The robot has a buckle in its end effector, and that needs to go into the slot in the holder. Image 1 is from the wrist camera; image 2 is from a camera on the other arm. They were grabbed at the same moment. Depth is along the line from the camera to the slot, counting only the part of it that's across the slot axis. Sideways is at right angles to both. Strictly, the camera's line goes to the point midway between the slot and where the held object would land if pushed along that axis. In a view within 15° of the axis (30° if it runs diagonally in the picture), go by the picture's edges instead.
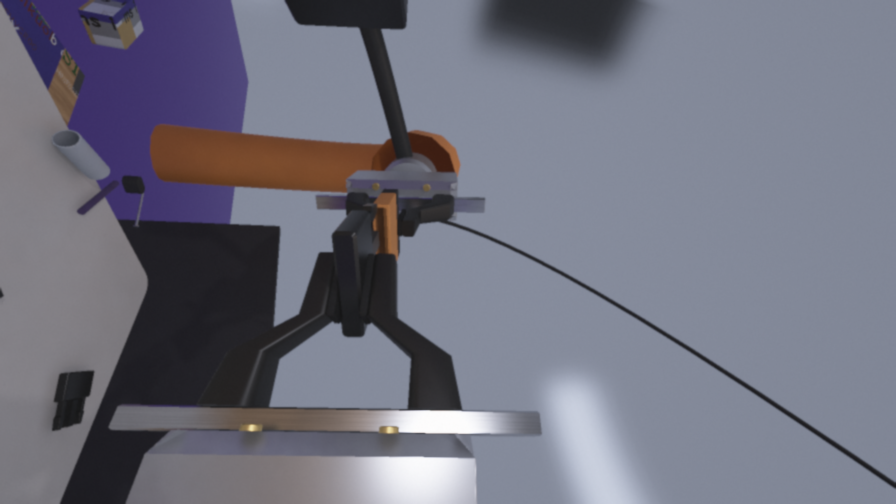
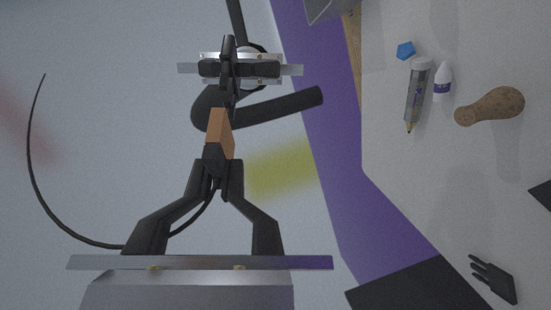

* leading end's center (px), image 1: x=374, y=237
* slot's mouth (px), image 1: x=382, y=243
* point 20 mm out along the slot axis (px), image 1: x=374, y=260
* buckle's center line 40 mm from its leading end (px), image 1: x=352, y=281
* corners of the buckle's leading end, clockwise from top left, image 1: x=366, y=203, x=377, y=203, x=381, y=269, x=370, y=269
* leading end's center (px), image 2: x=226, y=105
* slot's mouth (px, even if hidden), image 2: x=224, y=127
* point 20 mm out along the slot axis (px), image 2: x=228, y=104
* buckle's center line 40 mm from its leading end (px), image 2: x=232, y=63
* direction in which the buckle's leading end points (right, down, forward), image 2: [0.01, 0.86, -0.51]
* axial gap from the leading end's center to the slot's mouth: 11.9 mm
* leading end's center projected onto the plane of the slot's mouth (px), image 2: x=224, y=120
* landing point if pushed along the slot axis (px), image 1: x=378, y=228
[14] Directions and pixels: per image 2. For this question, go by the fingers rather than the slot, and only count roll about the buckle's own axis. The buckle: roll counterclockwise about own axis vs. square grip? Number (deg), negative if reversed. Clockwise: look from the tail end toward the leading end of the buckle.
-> 0
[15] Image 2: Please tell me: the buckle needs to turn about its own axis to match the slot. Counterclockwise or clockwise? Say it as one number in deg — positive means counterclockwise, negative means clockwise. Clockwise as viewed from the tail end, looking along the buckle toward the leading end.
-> 0
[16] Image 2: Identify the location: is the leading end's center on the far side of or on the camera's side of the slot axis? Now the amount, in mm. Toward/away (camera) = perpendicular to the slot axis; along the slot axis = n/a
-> camera's side, 7.4 mm
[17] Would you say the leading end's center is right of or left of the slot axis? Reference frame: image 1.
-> left
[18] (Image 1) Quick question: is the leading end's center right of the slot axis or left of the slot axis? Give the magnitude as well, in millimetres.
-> left, 4.4 mm
